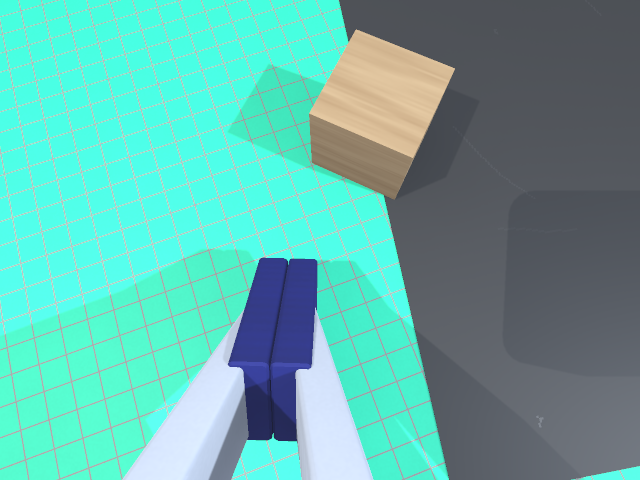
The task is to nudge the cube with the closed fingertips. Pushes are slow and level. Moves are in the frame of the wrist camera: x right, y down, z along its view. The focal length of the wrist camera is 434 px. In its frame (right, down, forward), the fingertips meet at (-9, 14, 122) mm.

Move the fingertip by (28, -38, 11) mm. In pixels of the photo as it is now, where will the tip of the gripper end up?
(383, 161)

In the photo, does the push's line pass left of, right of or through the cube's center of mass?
Right of it

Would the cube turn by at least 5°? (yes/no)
yes
